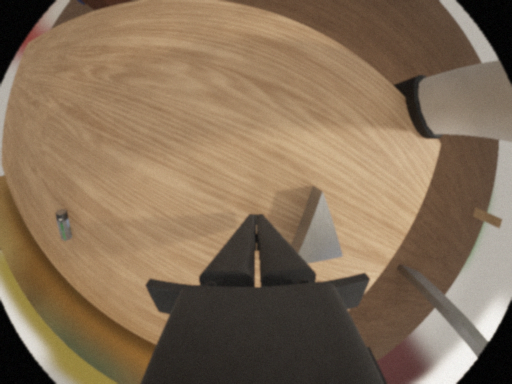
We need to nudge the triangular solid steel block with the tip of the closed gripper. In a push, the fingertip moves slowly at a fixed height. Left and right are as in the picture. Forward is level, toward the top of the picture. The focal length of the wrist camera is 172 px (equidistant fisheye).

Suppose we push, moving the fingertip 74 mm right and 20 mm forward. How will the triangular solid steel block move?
It slides, and turns clockwise by about 40° (seen from above).

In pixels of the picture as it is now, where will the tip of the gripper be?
[336, 200]

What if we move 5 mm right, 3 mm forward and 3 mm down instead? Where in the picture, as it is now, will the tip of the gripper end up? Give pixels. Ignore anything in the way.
[261, 217]

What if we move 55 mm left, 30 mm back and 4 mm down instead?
[201, 246]
